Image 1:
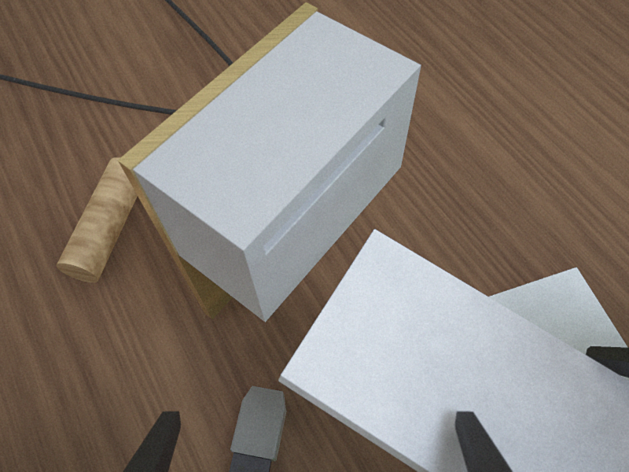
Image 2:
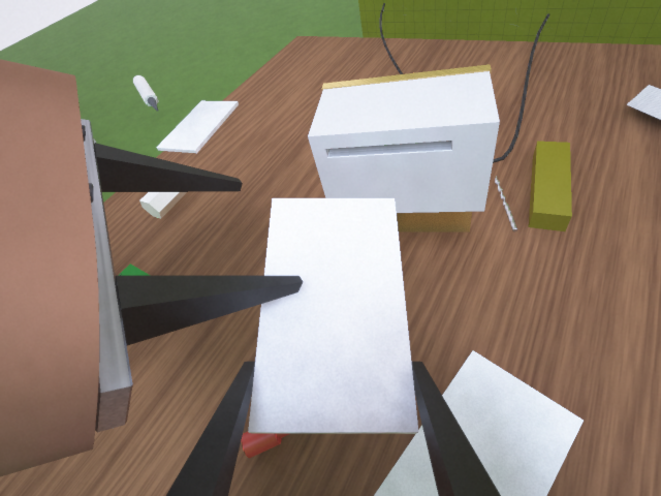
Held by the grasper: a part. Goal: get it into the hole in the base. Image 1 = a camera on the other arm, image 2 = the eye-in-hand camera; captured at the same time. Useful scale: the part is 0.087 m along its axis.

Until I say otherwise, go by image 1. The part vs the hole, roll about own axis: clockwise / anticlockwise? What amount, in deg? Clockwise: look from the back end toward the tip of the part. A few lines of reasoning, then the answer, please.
Across its tip, its midline runs from [279, 377] to [372, 232]
Matched to the hole, that would run from [276, 383] to [377, 223]
So it's rolled about 12° clockwise
Answer: 12° clockwise

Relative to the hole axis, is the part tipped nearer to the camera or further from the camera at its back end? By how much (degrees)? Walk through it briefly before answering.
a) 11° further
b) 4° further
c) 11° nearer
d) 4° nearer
If it were straight, the part would be seen about 77° from end-on
It's seen about 88° from end-on
Its back end leans 88 - 77 = 11° further from the camera, so its tip points nearer to the camera
Answer: a
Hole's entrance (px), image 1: [329, 182]
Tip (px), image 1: [330, 297]
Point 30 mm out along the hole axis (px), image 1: [424, 243]
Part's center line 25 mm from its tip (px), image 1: [415, 349]
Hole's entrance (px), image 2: [386, 149]
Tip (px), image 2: [333, 200]
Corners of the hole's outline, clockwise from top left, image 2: [325, 149], [452, 141], [451, 150], [327, 157]
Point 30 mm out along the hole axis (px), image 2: [380, 201]
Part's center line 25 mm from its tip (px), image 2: [333, 252]
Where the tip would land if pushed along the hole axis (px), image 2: [339, 172]
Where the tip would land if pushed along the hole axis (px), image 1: [278, 259]

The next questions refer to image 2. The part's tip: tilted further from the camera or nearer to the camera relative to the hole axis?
Nearer
